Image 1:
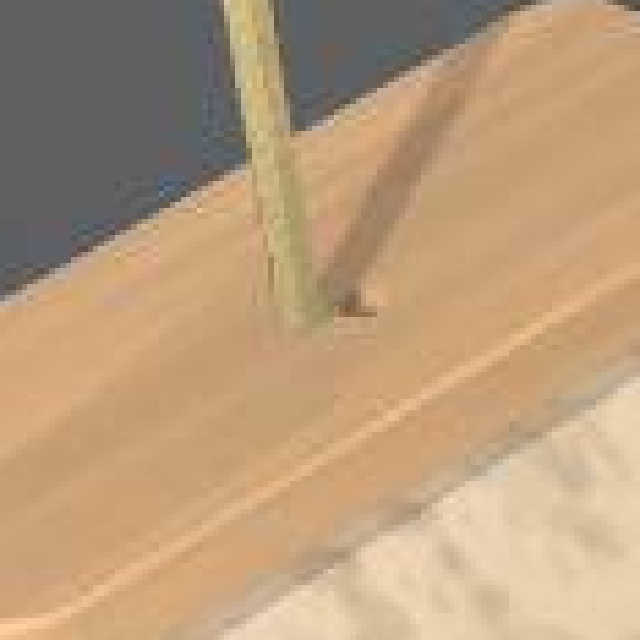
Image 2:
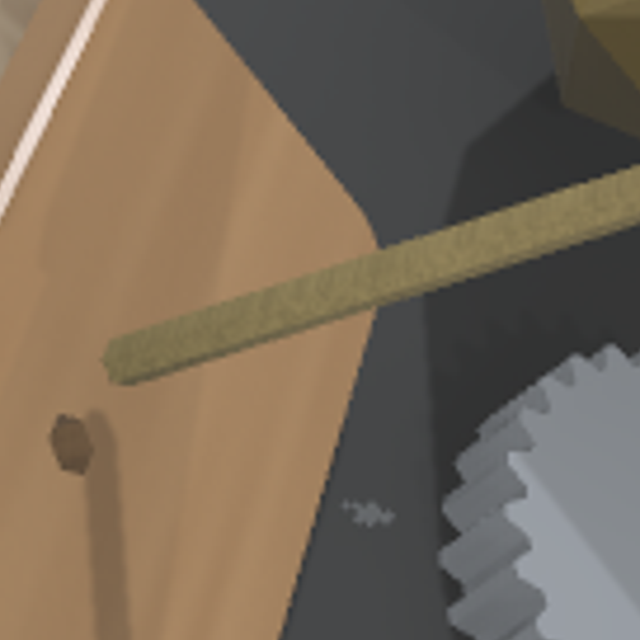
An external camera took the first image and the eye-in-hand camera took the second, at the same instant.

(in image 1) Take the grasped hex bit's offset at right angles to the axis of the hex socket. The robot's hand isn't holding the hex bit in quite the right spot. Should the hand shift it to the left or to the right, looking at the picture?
It should shift it to the right.
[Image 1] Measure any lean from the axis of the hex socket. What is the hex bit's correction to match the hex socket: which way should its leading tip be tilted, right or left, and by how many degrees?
Right, 2 degrees
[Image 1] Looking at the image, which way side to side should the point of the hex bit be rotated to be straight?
Right
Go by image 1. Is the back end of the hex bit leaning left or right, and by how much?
Right, 2°
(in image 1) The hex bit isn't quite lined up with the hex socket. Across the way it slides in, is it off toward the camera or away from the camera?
toward
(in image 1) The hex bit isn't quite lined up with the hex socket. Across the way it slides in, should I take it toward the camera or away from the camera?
away
